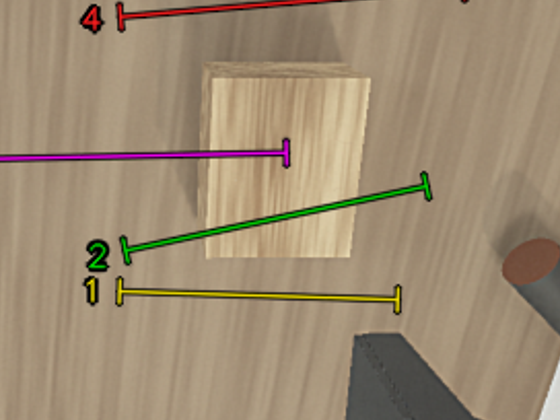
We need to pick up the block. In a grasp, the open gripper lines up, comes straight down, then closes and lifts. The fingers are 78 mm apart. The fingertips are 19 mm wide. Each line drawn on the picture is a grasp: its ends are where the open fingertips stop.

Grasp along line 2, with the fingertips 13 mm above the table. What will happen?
It's held firmly, and lifts cleanly.
